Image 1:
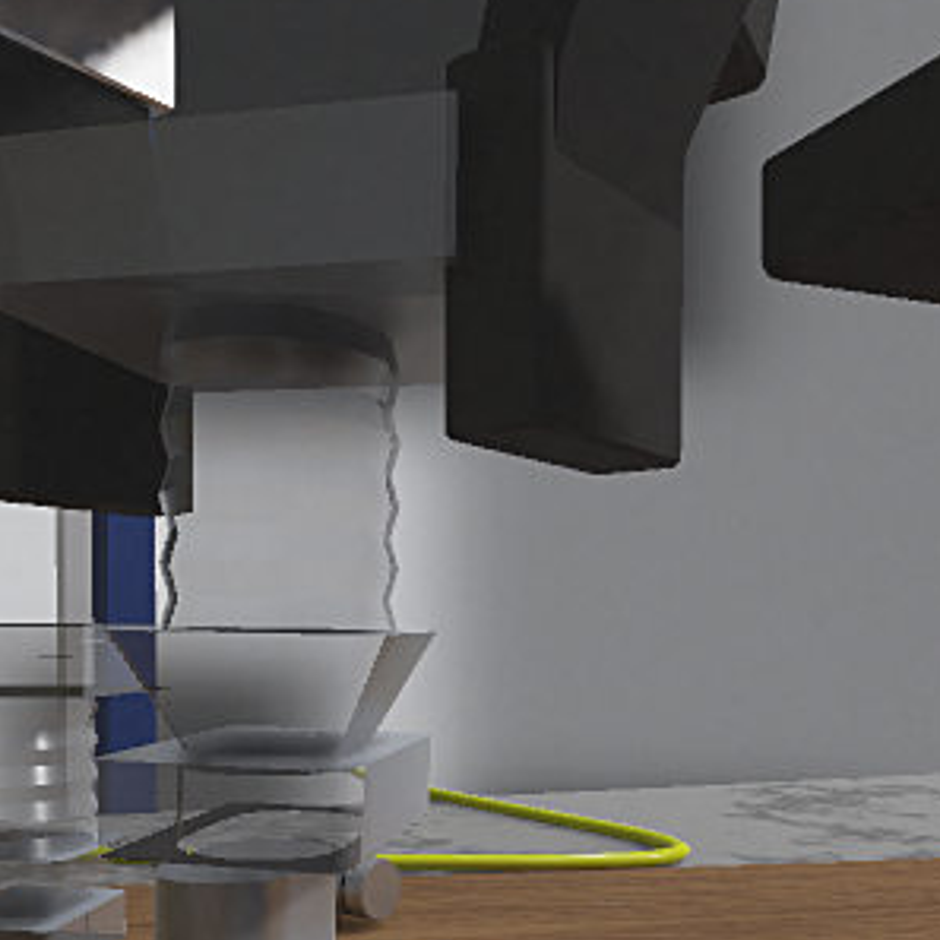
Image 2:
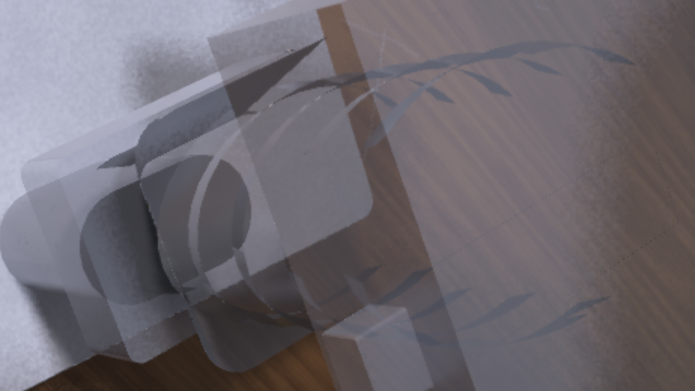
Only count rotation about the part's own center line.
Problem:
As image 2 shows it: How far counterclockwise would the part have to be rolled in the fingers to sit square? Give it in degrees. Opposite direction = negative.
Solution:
-23

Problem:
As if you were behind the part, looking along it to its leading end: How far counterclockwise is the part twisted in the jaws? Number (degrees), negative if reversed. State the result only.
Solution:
23

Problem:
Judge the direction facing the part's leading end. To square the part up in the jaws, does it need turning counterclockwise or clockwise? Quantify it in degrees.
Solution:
counterclockwise, 23°
